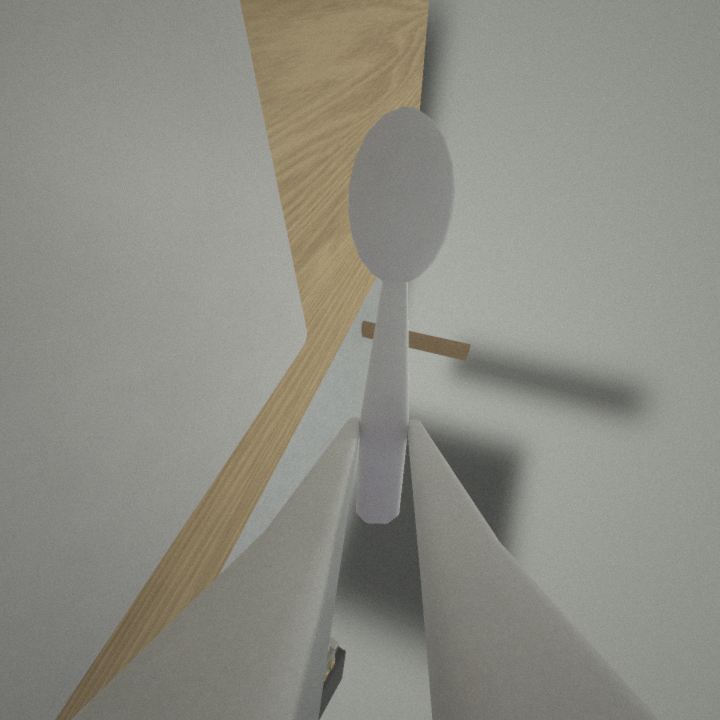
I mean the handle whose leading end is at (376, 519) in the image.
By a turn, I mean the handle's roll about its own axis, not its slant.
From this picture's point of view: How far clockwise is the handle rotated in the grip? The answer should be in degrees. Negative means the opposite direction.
-4
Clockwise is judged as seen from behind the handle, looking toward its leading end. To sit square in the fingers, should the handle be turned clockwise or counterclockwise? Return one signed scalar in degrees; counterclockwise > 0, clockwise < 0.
-4
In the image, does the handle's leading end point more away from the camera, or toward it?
away
